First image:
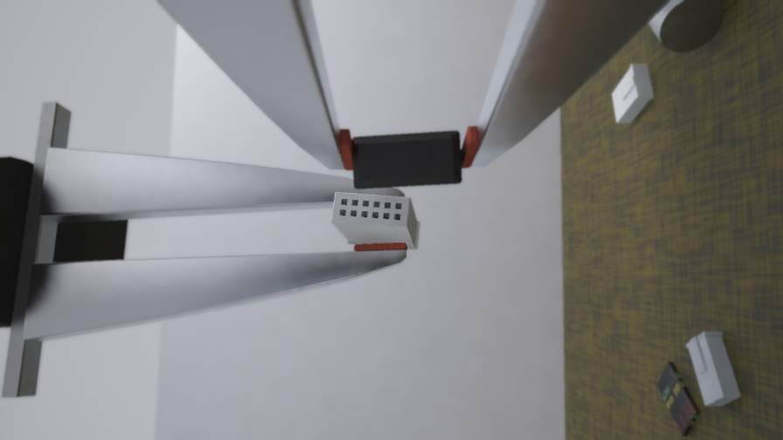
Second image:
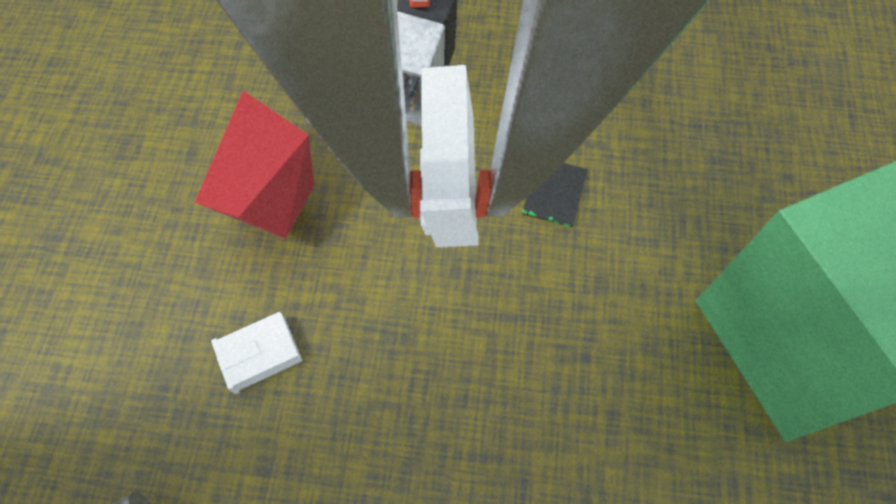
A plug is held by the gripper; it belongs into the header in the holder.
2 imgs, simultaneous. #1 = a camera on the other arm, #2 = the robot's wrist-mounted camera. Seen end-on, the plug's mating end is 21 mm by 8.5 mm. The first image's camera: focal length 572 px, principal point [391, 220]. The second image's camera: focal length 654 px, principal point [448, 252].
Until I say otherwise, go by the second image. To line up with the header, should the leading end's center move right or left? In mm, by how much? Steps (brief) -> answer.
Leading end at [449, 93], header at [402, 97]
Gap along the axis ≈ 2.8 mm
Pushed straight in, it lands at [453, 82]
Its miss has a component of 42.7 px right
Scale that way ≈ 4.59 px/mm
Offset = 42.7 / 4.59 = 9.3 mm
Final answer: 9.3 mm left

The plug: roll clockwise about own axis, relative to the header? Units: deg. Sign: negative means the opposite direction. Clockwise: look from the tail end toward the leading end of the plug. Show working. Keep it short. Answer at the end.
Across its leading end, its midline runs from [429, 95] to [469, 92]
Matched to the header, that would run from [429, 93] to [469, 93]
So it's rolled about 7° counterclockwise
Final answer: -7

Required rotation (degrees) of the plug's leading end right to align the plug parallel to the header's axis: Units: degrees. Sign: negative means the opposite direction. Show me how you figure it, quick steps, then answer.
Leading end at [449, 93]
20 mm back along its center line: [451, 182]
If it were straight, that would be at [420, 178]
The difference has a component of 30.4 px right
At about 4.99 px/mm, that's 30.4 / 4.99 = 6.1 mm
Its tail end leans asin(6.1 / 20) = 18° that way, so its leading end points left
Final answer: 18

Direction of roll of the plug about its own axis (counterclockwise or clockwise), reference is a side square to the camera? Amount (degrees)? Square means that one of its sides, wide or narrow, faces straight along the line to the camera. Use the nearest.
6 degrees counterclockwise

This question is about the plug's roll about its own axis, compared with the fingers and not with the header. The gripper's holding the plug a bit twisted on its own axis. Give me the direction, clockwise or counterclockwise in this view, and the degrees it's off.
Counterclockwise, 7°

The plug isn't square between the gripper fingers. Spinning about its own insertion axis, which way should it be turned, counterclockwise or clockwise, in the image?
clockwise

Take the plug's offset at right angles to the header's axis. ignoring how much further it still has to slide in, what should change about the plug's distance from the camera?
make it farther
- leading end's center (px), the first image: [370, 209]
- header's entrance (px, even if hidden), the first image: [412, 162]
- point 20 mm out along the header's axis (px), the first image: [417, 164]
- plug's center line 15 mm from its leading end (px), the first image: [377, 222]
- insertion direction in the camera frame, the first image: [-0.10, 0.07, -0.99]
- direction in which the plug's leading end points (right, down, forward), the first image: [-0.11, -0.24, -0.96]
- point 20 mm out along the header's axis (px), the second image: [374, 173]
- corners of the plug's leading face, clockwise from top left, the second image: [421, 67], [465, 64], [473, 116], [435, 119]
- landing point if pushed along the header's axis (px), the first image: [369, 209]

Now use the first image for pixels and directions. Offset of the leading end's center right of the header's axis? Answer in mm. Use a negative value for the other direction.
-11.6
